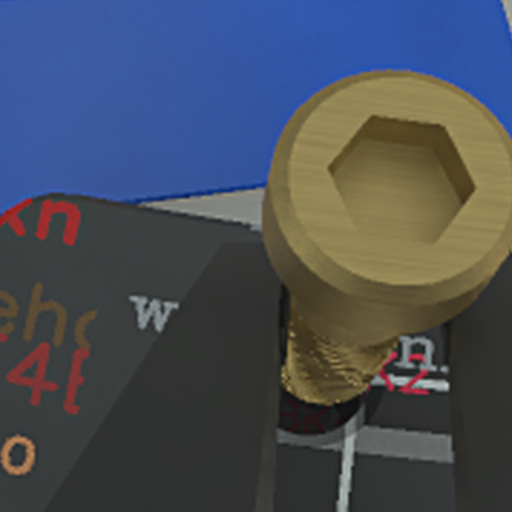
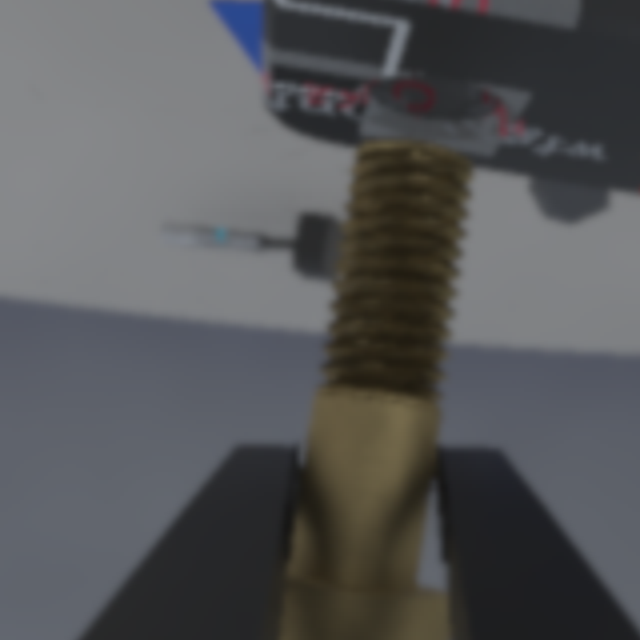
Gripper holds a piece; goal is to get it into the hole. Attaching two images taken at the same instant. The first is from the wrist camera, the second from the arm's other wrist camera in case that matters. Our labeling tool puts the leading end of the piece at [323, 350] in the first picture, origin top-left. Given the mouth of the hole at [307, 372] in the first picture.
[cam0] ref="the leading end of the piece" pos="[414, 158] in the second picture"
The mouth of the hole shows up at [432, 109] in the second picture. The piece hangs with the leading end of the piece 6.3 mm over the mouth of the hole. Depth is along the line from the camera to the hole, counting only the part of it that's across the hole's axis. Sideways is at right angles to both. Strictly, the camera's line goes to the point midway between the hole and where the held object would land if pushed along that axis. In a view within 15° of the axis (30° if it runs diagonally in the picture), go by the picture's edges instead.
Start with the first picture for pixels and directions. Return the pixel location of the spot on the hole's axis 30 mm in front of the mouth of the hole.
[332, 313]
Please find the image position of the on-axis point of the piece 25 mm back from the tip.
[347, 298]
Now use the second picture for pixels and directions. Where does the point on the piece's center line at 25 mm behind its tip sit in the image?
[386, 352]
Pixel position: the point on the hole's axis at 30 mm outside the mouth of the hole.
[401, 341]
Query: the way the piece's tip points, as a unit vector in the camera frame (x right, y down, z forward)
[0.15, -0.92, 0.35]
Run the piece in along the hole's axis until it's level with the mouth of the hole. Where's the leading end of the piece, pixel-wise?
[420, 113]
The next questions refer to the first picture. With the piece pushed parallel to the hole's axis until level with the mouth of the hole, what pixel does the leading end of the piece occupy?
[318, 362]
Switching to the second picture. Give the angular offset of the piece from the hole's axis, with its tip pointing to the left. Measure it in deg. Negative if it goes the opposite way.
-1
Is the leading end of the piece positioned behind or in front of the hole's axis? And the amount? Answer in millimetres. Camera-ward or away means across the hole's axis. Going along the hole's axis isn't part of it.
2 mm behind
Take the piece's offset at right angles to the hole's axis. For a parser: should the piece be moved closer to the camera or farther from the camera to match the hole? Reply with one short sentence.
It should be moved closer to the camera.
